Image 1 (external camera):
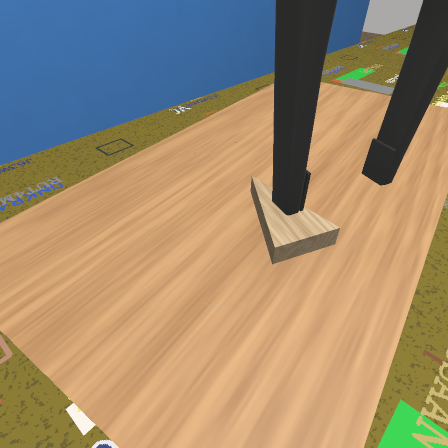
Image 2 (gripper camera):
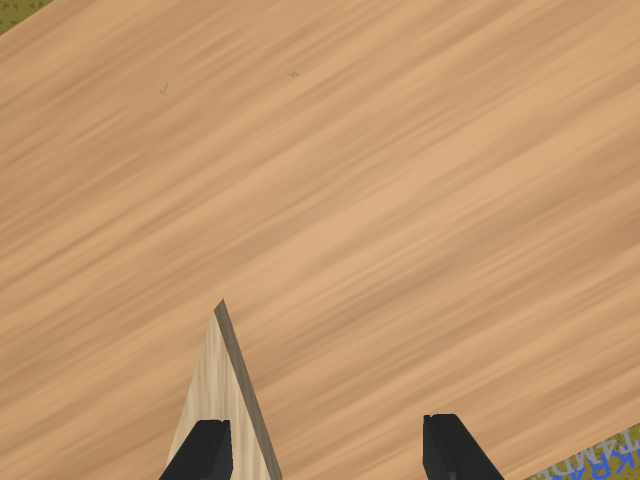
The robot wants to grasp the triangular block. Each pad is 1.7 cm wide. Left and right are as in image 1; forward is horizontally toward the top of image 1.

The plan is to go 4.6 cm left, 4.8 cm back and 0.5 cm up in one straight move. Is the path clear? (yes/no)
yes
